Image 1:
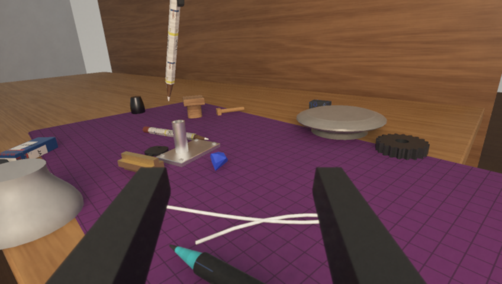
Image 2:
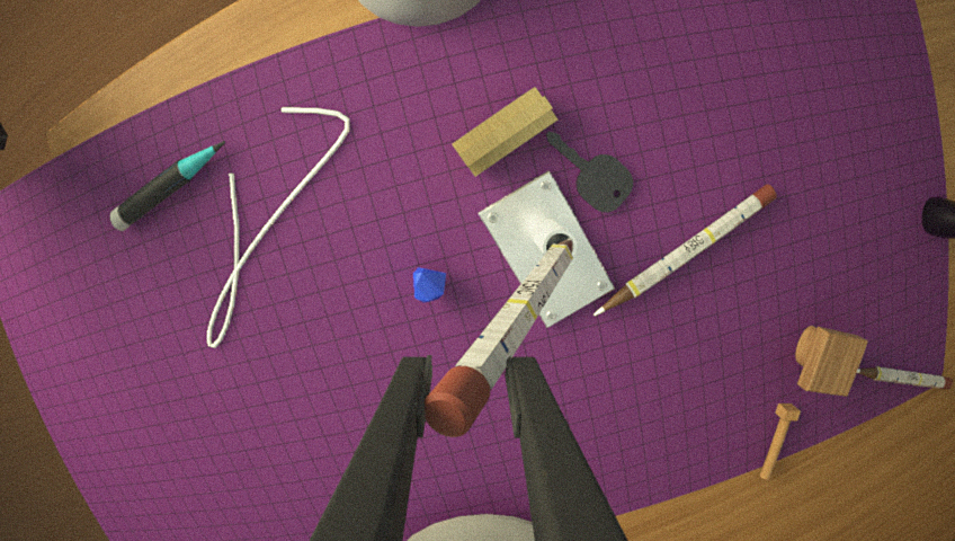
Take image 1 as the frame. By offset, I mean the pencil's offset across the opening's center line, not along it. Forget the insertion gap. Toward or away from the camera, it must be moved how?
Away from the camera

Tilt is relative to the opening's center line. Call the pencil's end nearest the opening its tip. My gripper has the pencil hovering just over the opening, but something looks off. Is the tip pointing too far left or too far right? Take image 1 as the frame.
Too far left.

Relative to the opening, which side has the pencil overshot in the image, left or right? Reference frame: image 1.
Left

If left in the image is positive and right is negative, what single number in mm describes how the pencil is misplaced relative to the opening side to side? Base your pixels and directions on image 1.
+8 mm

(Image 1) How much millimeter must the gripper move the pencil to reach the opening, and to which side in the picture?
8 mm to the right

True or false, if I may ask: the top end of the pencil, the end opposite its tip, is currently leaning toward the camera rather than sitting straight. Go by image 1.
True
